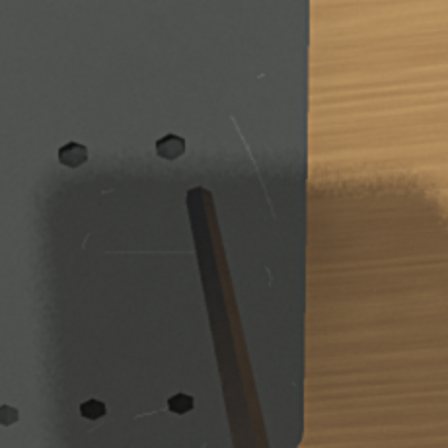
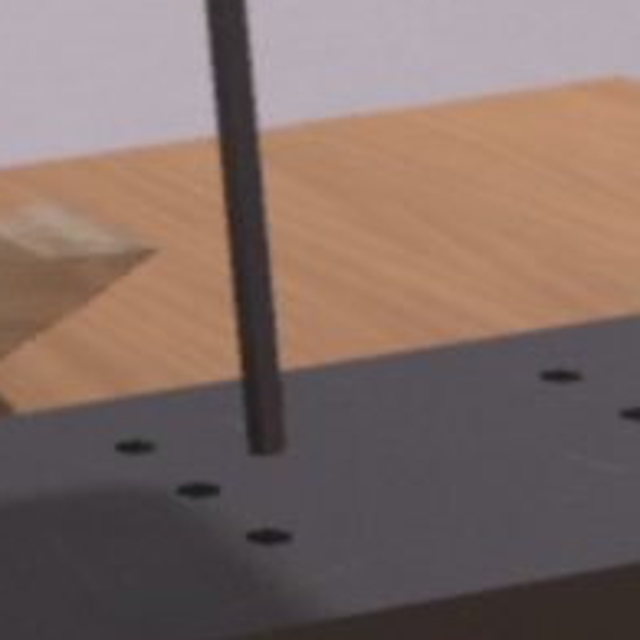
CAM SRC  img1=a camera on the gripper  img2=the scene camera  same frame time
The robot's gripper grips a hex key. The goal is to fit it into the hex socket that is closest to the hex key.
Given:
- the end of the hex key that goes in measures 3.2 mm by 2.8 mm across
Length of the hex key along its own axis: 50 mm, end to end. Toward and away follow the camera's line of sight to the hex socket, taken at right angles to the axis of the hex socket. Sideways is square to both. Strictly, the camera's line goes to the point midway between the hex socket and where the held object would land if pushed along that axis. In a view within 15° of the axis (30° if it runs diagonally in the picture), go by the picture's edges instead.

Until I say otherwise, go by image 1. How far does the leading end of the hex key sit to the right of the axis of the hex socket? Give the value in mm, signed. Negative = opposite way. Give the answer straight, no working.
1.3
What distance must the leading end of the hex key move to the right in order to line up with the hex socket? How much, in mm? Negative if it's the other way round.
-1.3
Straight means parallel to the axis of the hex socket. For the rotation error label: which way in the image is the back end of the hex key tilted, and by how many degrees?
Left, 5°
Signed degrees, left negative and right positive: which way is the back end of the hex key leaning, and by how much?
-5°
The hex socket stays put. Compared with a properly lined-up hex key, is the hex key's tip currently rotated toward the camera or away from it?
The tip is rotated 4° toward the camera.
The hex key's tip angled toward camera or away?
toward
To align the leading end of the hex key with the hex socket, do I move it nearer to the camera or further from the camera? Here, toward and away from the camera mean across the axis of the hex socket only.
Nearer
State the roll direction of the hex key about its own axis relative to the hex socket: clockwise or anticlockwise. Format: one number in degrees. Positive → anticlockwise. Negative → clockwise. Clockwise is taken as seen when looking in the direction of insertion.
-6
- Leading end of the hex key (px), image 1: [198, 195]
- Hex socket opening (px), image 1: [170, 147]
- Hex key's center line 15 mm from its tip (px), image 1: [220, 300]
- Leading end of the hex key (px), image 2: [267, 451]
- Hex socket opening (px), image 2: [268, 537]
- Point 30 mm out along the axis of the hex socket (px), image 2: [278, 171]
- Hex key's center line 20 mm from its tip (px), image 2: [244, 203]
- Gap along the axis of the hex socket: 8.0 mm
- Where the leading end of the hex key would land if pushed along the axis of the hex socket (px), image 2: [265, 545]
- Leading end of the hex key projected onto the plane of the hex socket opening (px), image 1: [183, 153]
